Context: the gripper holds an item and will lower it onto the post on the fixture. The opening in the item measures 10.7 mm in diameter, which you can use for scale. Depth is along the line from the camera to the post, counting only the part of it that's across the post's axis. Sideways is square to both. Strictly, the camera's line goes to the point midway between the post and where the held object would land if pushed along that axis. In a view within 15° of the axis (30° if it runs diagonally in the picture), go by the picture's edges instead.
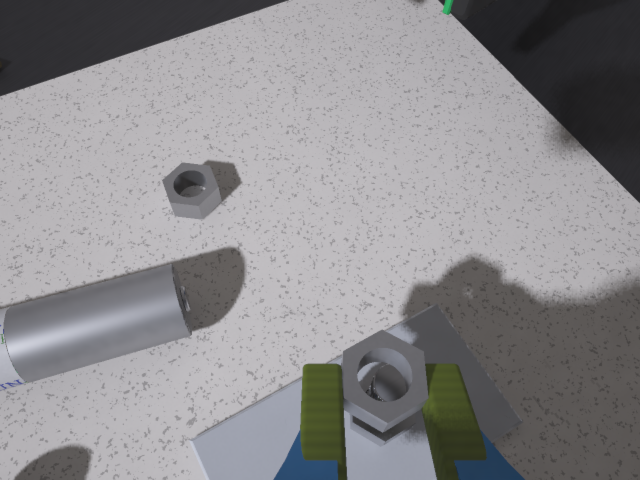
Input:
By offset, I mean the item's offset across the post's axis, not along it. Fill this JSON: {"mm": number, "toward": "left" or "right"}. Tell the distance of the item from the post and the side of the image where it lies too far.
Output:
{"mm": 2.4, "toward": "left"}

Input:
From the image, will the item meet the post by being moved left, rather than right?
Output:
No

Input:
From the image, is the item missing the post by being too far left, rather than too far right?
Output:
Yes

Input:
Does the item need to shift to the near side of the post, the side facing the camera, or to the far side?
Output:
far
